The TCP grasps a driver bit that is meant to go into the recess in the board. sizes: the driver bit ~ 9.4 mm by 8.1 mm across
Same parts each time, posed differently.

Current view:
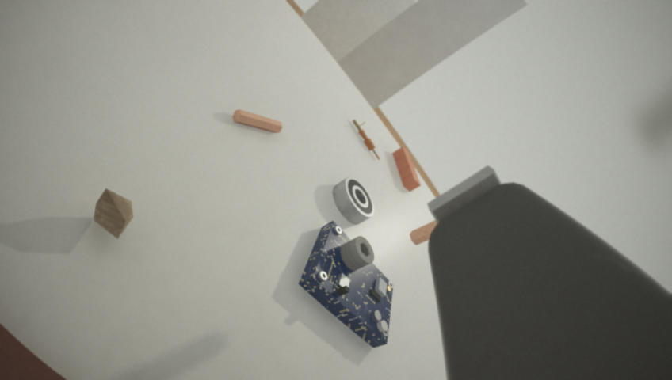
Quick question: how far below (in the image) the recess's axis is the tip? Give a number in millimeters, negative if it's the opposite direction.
7

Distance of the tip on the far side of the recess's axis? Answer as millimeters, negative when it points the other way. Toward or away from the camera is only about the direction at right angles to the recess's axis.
5

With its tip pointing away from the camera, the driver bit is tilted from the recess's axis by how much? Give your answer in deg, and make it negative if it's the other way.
4
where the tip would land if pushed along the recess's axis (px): (373, 258)

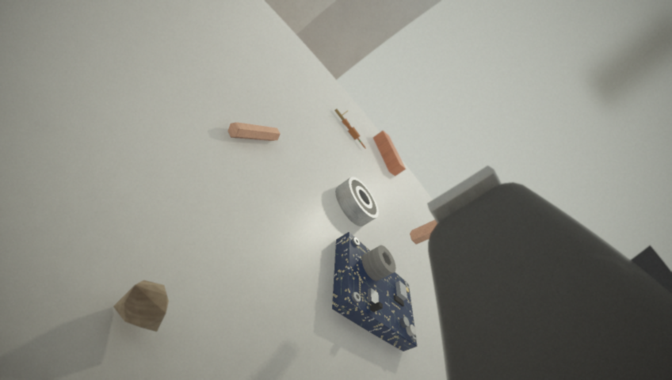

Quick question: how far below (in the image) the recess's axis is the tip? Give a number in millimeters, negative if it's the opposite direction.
-4

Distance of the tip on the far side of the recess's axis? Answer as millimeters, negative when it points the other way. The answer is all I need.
4

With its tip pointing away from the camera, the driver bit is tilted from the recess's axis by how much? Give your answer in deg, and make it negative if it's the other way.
8
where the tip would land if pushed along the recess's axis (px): (386, 252)

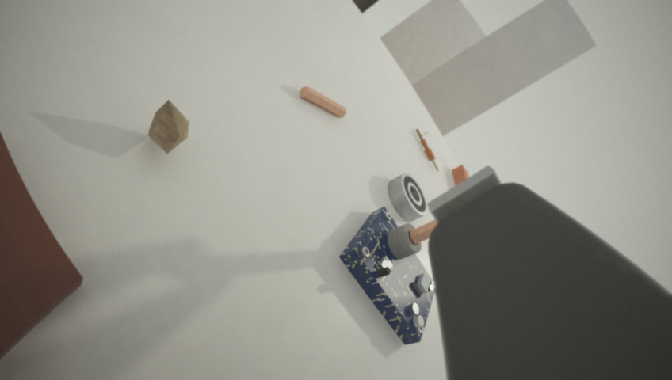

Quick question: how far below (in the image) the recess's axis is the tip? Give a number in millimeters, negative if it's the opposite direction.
0

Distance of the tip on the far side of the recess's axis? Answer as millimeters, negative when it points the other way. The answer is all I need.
0

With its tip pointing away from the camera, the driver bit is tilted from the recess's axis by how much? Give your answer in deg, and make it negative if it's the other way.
0
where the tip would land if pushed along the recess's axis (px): (413, 237)

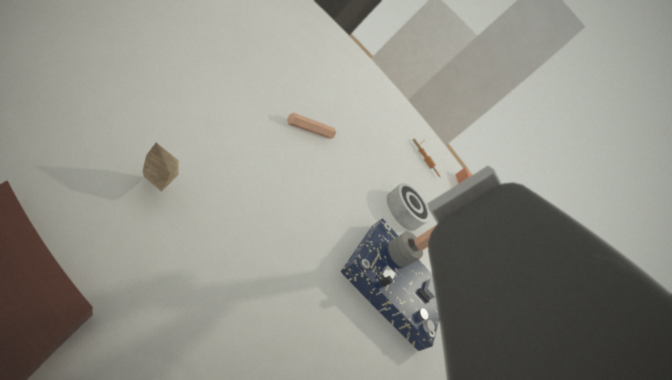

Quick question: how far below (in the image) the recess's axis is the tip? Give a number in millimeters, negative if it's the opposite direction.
2

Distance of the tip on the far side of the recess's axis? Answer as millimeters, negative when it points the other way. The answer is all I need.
0

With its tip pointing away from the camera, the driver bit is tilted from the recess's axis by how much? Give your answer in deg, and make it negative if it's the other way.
0
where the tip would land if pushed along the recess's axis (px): (415, 246)

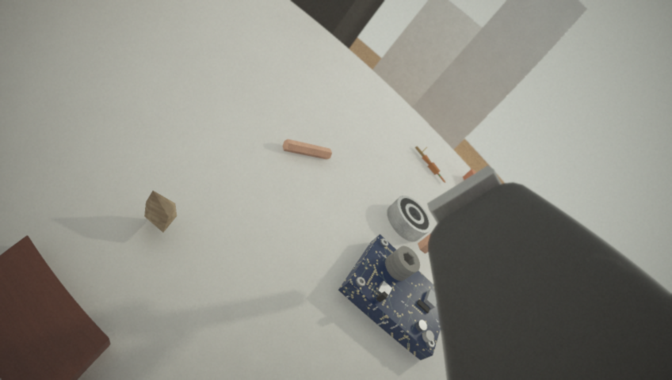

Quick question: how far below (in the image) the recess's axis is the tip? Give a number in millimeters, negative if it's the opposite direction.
-1

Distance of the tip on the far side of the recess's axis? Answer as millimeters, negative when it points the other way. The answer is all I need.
1

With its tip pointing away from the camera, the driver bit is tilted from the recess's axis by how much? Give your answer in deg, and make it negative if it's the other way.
0
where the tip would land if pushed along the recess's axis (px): (409, 257)

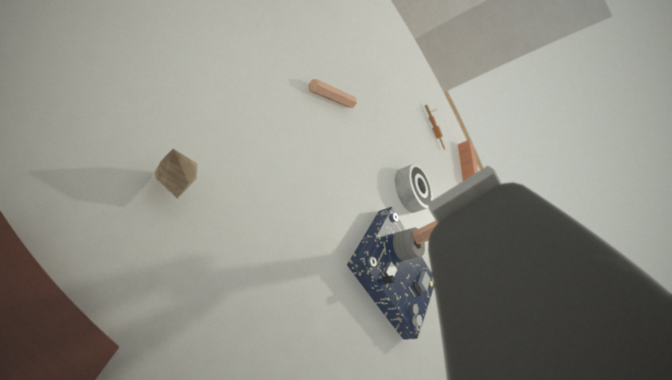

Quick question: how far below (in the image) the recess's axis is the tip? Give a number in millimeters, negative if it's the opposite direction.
-3

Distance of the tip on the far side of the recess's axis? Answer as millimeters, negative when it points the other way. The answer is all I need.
-2

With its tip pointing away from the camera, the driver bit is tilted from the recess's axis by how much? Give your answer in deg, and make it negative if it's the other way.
6
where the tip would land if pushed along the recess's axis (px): (415, 238)

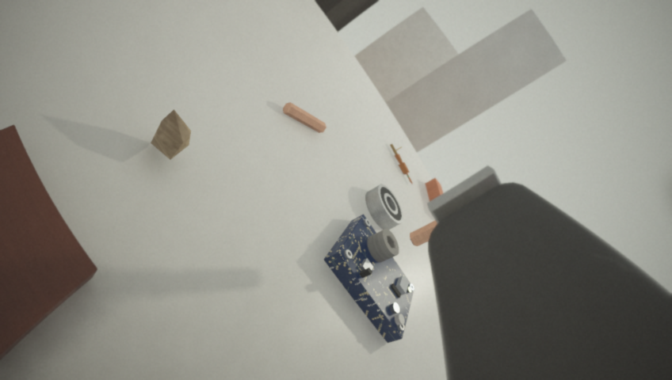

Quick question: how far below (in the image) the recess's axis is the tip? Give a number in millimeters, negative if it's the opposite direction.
5

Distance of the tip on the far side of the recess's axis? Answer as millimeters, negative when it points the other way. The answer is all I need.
-11

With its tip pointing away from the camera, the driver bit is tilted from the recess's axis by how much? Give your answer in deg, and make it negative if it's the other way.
0
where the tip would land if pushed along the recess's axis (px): (387, 251)

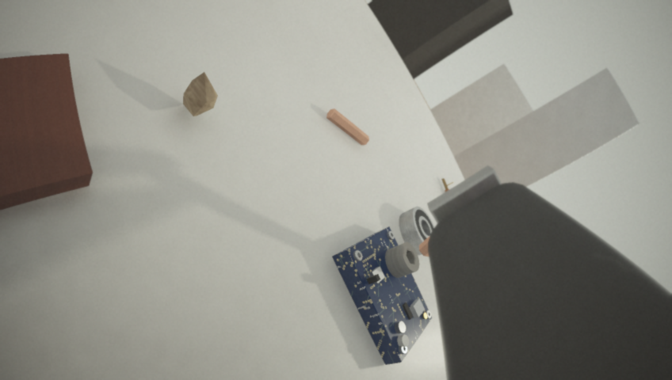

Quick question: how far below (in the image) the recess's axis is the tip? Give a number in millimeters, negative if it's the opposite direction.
0

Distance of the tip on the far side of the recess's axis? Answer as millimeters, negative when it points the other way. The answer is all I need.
4

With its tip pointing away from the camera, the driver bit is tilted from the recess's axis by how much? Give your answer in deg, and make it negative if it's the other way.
4
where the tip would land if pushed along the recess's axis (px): (413, 255)
